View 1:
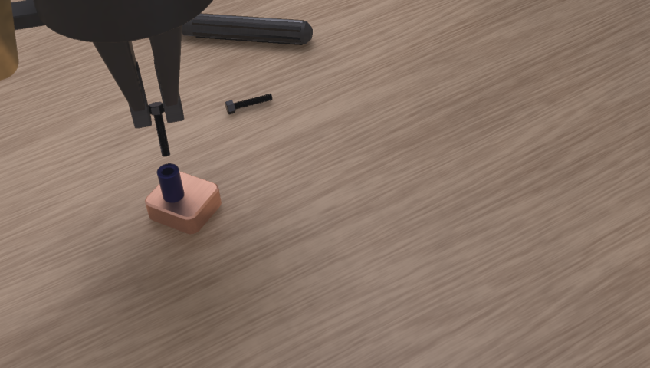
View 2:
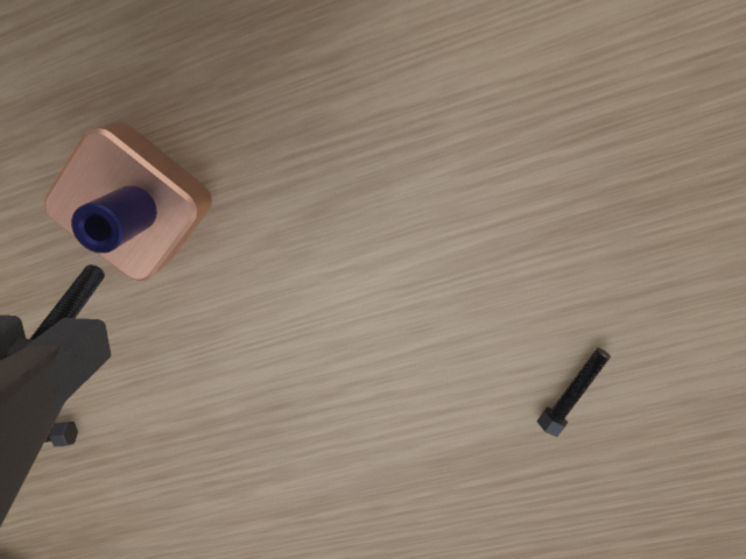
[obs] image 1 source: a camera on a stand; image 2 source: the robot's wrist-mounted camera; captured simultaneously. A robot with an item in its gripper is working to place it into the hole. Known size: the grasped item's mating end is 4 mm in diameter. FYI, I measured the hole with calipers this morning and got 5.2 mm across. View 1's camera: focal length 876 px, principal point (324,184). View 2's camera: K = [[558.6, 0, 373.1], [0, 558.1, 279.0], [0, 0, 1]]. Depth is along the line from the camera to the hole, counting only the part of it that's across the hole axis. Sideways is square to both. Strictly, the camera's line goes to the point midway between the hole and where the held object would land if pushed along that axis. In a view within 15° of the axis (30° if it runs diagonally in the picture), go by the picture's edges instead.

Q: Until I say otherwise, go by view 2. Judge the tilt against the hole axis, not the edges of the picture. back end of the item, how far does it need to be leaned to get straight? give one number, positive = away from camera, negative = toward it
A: -10°

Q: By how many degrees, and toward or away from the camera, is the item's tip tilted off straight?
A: 10 degrees, toward the camera.

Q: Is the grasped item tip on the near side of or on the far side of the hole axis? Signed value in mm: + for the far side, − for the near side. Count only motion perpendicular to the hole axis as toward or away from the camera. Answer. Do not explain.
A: 4.3

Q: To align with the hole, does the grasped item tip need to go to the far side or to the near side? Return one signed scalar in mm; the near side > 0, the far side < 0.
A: 4.3

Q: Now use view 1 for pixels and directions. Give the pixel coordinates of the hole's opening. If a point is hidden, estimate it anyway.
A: (167,170)

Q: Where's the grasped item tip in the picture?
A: (166,155)

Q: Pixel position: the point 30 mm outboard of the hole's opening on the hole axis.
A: (155,118)

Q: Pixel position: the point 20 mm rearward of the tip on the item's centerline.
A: (157,114)

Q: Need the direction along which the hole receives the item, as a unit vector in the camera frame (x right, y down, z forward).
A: [0.05, 0.72, 0.69]

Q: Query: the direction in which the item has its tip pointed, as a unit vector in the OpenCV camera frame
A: [0.10, 0.89, 0.44]

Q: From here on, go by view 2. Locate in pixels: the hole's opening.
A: (95,229)

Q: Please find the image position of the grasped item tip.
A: (95,272)

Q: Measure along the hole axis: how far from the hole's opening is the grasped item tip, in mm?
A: 2.2 mm

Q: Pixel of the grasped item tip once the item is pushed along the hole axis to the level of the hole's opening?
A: (101,268)

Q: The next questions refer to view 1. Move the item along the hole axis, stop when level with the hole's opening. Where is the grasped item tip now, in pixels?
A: (167,158)
